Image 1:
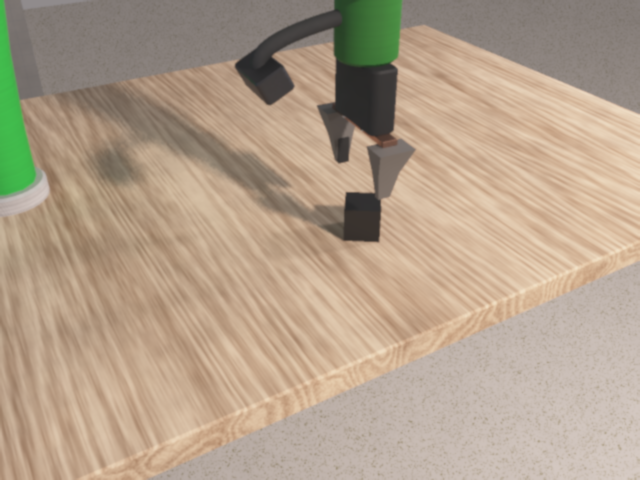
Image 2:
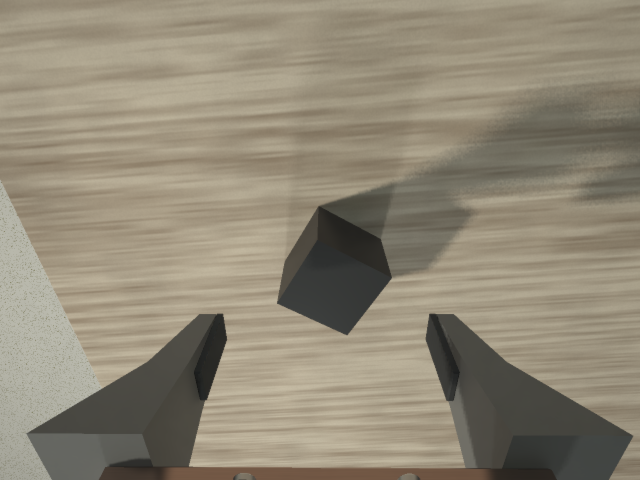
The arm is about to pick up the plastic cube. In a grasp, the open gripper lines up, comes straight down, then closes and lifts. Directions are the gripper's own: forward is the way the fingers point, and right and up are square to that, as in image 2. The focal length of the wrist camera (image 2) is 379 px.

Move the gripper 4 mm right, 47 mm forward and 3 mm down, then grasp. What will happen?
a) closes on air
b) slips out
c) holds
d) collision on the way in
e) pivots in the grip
c

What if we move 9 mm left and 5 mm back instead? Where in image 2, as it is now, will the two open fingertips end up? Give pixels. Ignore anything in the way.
(197, 334) and (404, 334)

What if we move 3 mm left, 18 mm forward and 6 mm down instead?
(230, 308) and (407, 307)
